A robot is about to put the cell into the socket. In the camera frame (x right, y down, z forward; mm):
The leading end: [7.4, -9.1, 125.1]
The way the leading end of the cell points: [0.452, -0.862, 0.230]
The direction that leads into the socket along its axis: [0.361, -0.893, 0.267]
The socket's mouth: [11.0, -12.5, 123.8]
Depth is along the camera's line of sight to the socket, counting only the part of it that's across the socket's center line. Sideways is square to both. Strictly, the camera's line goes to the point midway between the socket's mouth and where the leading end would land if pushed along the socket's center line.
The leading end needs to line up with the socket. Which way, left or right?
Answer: Right

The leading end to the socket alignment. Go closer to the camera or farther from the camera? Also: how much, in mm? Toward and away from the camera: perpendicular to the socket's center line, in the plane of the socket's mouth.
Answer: Closer, 2 mm

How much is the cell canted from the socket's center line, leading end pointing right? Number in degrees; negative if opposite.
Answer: 6

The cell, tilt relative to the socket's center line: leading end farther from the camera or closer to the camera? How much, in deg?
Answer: Closer, 2 deg
